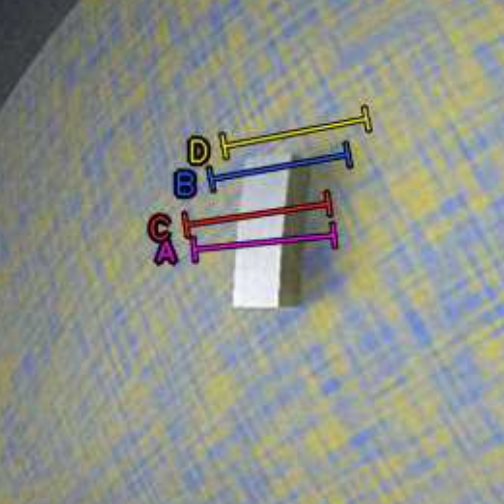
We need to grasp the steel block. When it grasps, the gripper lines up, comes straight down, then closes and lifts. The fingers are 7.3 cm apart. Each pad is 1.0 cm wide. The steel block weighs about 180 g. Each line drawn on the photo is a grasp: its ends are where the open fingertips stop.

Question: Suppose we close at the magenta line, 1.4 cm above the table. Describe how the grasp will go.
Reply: It's held firmly, and lifts cleanly.
